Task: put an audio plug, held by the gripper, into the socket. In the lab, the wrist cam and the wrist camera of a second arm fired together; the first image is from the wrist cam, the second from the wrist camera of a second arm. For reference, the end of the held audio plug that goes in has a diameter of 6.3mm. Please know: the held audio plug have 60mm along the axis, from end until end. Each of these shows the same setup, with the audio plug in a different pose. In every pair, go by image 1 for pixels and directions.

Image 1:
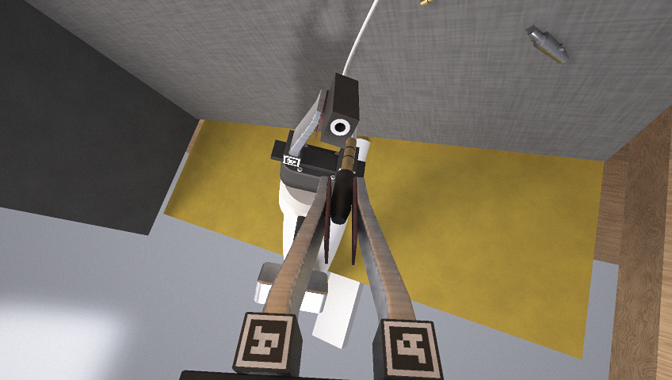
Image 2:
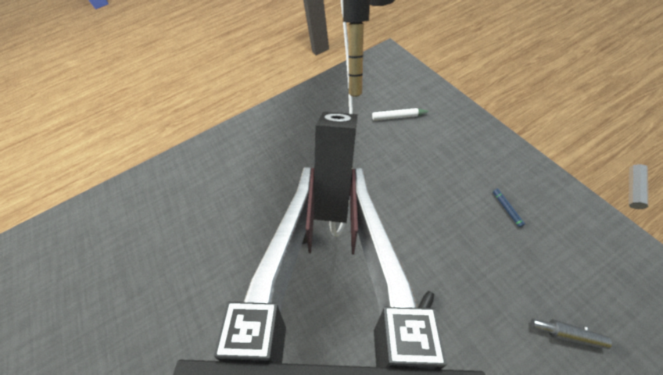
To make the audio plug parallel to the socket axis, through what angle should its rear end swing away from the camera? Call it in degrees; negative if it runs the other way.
-3

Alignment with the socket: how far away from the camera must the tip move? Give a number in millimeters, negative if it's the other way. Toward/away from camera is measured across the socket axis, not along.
-1.9

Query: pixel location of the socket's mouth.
(340, 127)

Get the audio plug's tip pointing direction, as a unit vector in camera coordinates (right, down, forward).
[0.15, -0.77, 0.62]

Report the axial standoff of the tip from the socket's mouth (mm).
10.7 mm

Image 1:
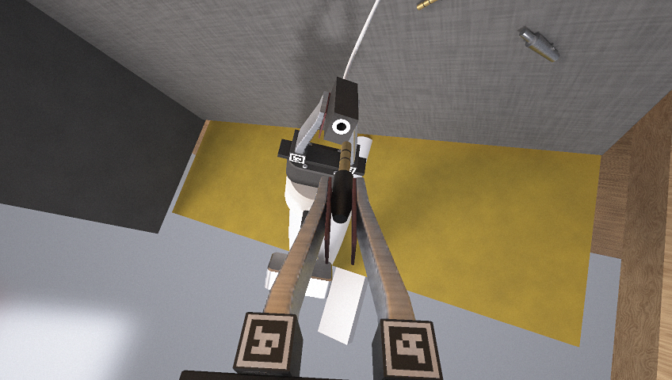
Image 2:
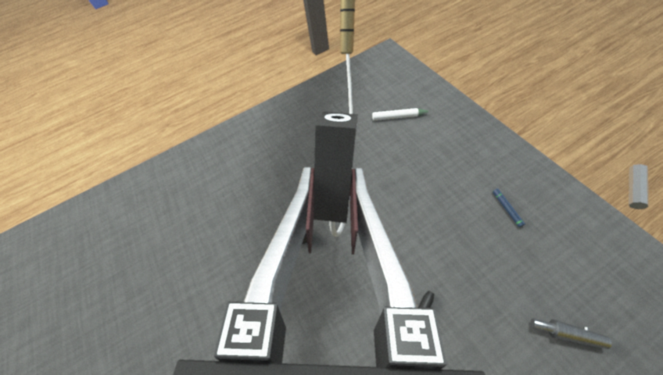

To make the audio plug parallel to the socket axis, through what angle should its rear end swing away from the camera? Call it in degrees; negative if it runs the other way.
2

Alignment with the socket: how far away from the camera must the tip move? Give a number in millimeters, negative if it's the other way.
6.3

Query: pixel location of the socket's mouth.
(341, 126)

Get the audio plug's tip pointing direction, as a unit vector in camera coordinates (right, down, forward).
[0.09, -0.72, 0.69]

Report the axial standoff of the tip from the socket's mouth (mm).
27.7 mm

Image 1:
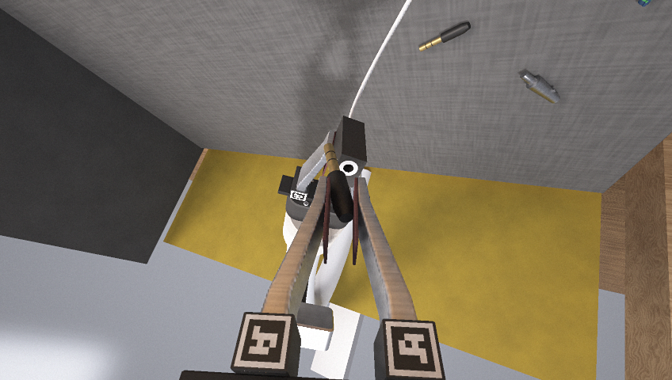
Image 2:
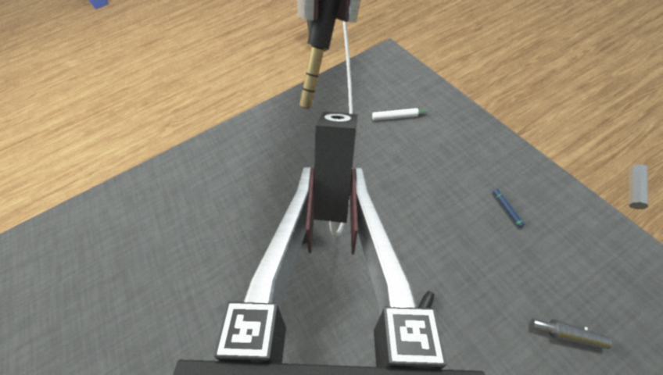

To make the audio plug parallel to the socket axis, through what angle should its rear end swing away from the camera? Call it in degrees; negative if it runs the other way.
-2

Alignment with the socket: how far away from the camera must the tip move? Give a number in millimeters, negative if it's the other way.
17.1

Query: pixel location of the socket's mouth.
(348, 168)

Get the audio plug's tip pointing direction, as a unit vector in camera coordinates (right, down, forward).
[-0.15, -0.69, 0.70]

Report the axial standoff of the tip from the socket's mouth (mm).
0.6 mm
